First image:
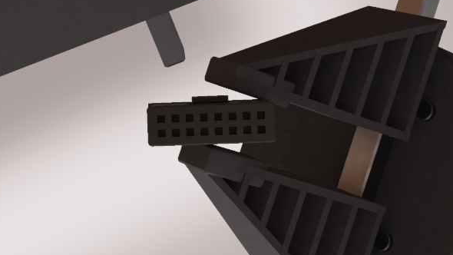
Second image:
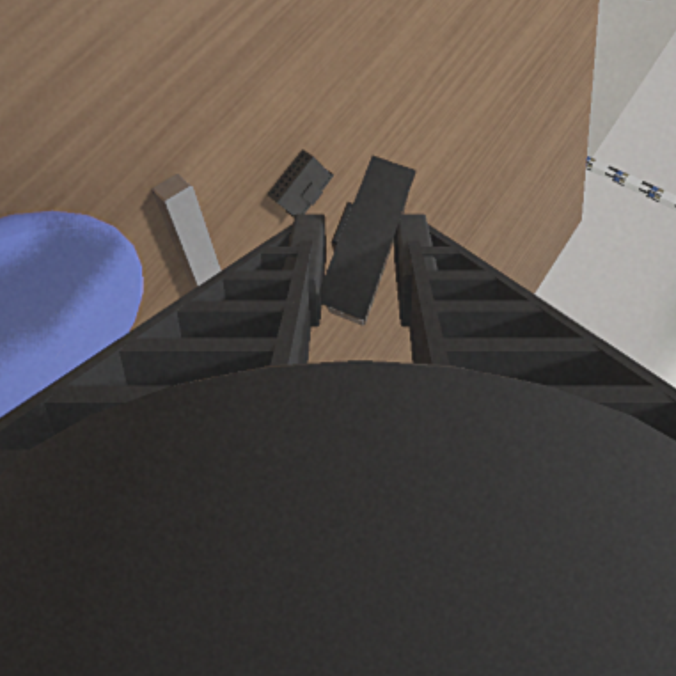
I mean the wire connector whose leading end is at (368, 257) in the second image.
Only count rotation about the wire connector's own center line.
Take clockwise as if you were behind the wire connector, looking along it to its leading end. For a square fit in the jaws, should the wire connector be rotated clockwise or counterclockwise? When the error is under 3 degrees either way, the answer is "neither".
counterclockwise
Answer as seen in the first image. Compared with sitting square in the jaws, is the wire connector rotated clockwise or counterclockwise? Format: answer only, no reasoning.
counterclockwise
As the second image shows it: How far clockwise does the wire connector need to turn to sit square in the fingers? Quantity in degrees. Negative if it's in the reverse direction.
-21
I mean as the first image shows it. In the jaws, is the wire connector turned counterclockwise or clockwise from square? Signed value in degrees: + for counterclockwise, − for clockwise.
21
